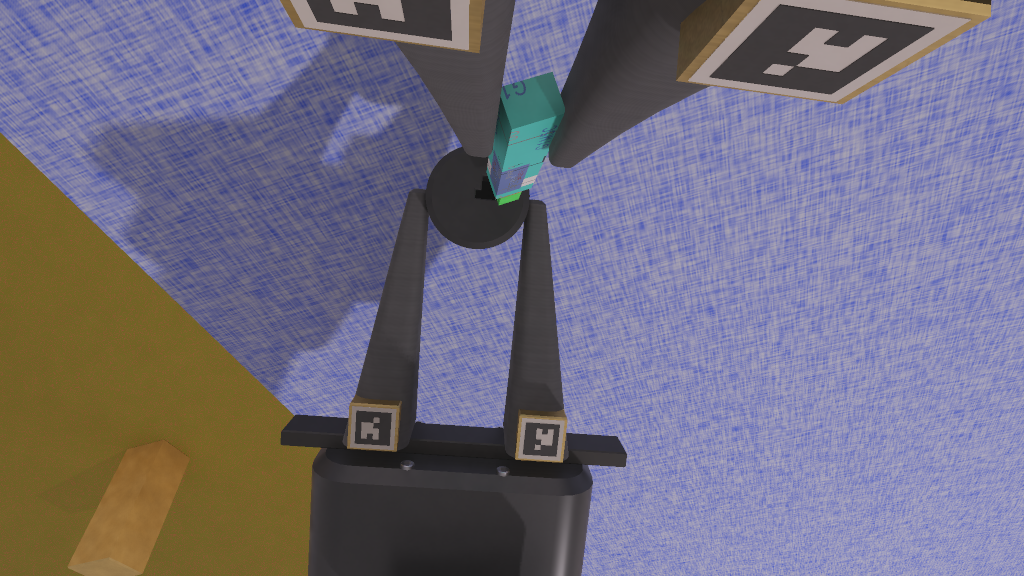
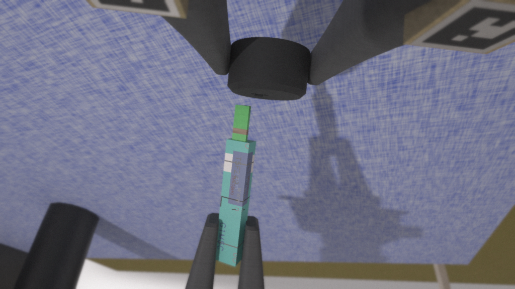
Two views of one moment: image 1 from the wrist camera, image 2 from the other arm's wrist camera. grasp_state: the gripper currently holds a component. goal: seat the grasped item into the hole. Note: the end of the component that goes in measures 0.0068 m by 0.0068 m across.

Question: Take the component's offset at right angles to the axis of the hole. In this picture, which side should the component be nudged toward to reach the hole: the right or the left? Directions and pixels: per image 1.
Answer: It should be nudged toward the left.

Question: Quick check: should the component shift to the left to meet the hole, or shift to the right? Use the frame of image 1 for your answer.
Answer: It should shift to the left.

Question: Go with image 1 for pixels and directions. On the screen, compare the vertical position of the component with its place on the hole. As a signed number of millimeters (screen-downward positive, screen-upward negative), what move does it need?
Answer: -2.2 mm

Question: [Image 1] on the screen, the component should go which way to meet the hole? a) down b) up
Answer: b

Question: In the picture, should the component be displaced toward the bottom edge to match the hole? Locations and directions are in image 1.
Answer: No

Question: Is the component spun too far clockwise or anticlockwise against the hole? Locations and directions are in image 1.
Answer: anticlockwise

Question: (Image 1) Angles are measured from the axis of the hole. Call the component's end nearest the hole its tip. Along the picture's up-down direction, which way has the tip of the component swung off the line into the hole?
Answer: Downward
